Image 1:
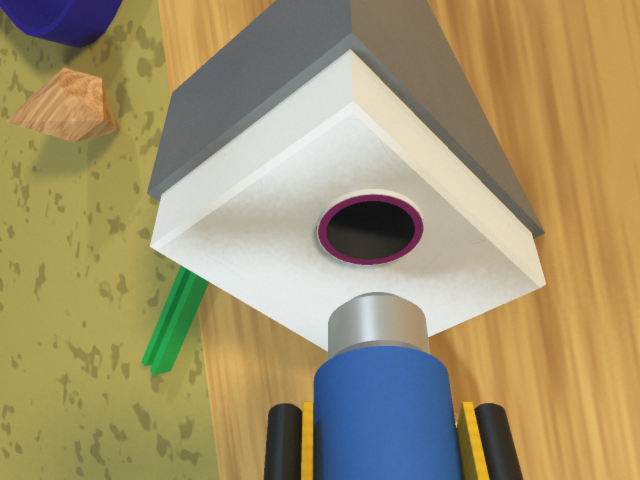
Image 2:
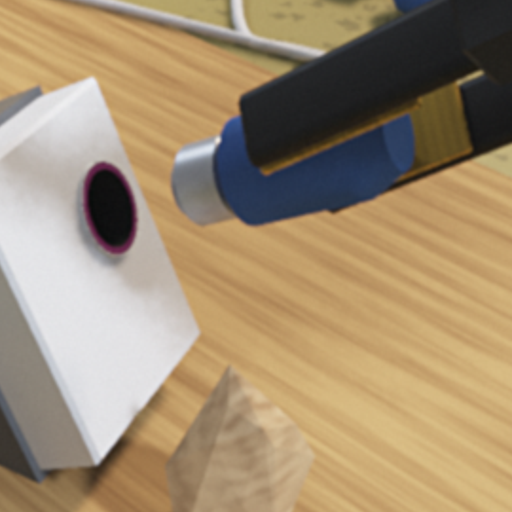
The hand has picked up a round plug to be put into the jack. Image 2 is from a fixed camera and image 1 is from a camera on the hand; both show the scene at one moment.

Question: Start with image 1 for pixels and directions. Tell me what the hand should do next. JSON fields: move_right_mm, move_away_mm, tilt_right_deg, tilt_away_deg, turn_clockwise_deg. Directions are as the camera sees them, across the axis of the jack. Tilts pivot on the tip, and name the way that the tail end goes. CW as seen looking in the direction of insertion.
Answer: {"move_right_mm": 0.0, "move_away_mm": 0.0, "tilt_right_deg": 0, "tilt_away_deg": 0, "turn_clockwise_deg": 0}

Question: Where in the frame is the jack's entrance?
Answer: (370, 231)

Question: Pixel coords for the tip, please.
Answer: (375, 311)

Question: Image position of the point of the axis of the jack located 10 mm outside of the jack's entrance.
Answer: (373, 270)

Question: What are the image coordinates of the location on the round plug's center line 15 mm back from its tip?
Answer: (381, 386)

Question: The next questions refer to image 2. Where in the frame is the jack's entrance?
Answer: (110, 208)

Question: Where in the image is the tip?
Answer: (186, 187)

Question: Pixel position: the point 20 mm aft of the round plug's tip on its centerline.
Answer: (273, 164)

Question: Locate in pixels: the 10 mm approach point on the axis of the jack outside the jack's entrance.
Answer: (148, 198)

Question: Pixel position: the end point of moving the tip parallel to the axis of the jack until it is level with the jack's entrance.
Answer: (110, 208)

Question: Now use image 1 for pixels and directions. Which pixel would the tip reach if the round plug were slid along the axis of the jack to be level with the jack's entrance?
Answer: (370, 231)
